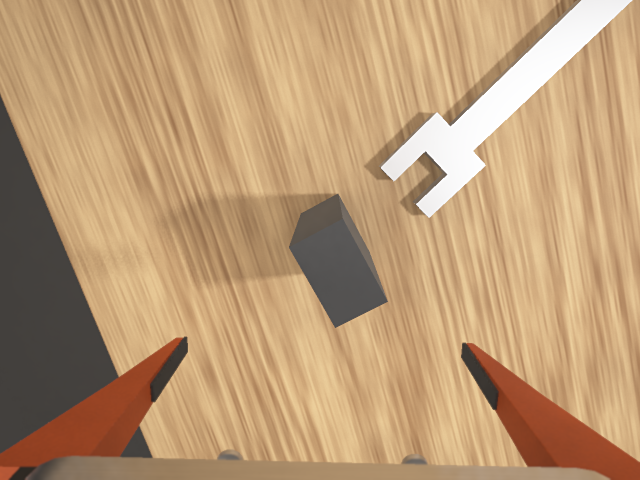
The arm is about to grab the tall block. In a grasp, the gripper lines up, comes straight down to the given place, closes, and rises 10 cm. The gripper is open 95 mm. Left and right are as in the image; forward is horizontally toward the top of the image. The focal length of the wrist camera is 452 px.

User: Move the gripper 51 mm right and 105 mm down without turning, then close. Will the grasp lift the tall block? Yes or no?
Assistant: No

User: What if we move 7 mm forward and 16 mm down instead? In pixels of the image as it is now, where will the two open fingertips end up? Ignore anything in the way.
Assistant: [199, 308] and [450, 313]

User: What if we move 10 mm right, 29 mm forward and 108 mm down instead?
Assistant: [259, 212] and [426, 215]

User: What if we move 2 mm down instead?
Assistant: [190, 340] and [459, 346]
